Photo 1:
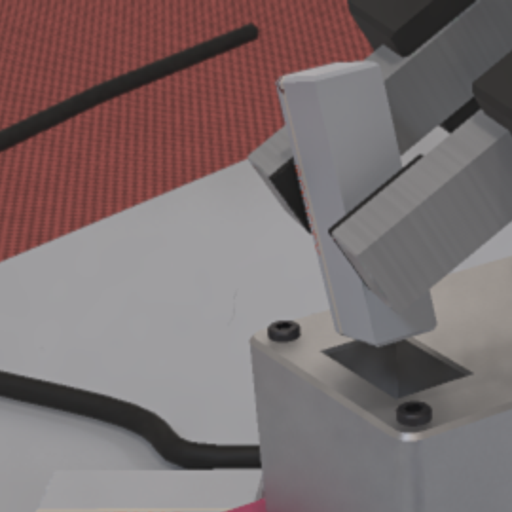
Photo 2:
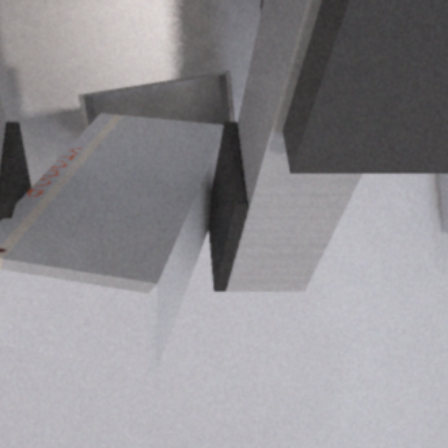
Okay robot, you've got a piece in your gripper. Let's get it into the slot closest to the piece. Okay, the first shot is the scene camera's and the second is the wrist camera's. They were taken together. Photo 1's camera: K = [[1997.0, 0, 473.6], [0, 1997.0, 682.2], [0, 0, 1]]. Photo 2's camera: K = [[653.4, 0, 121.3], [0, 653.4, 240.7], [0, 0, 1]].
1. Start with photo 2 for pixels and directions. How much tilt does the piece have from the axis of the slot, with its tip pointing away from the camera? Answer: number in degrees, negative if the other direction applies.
-2
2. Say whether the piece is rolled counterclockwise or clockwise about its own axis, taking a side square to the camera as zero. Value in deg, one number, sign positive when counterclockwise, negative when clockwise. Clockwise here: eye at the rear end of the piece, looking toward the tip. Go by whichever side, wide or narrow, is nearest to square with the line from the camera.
28
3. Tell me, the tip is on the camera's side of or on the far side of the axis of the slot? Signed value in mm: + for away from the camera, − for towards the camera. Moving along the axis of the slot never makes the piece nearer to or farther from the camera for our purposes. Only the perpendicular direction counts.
1.5
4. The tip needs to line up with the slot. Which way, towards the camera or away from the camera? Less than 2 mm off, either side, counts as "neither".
neither
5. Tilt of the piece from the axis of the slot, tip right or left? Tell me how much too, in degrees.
16° right
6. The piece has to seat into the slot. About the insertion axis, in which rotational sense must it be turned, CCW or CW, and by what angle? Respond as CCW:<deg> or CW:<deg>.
CCW:10
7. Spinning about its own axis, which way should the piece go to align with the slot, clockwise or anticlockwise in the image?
It should go anticlockwise.
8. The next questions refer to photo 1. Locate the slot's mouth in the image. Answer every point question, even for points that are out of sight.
x=396, y=362
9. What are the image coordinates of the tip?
x=386, y=333
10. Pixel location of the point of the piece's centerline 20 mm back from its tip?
x=358, y=212
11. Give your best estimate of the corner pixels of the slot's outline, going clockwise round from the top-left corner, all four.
x=324, y=351, x=395, y=329, x=469, y=373, x=397, y=396
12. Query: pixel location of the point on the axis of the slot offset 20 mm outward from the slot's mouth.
x=390, y=248
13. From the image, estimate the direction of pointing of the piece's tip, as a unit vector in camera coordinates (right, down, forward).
[0.21, 0.91, 0.36]
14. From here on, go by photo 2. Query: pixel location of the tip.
x=162, y=151
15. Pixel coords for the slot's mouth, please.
x=160, y=130
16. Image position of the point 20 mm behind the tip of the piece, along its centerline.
x=125, y=212
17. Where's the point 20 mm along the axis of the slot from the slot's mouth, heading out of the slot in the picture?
x=165, y=176
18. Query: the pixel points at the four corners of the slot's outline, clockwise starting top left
x=83, y=98, x=226, y=75, x=234, y=162, x=99, y=182
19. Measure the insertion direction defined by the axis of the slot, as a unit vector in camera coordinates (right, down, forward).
[0.02, -0.45, 0.89]
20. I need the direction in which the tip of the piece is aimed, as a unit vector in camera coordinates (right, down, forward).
[0.29, -0.50, 0.82]
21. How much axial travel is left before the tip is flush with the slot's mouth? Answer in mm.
5.7 mm
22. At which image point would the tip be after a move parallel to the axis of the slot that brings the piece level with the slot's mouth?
x=161, y=140
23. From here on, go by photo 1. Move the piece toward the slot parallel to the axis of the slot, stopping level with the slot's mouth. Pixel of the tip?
x=388, y=364
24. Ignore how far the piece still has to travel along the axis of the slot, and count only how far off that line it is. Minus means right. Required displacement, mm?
-1.3 mm
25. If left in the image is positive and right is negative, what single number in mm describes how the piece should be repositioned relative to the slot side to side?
-1.3 mm
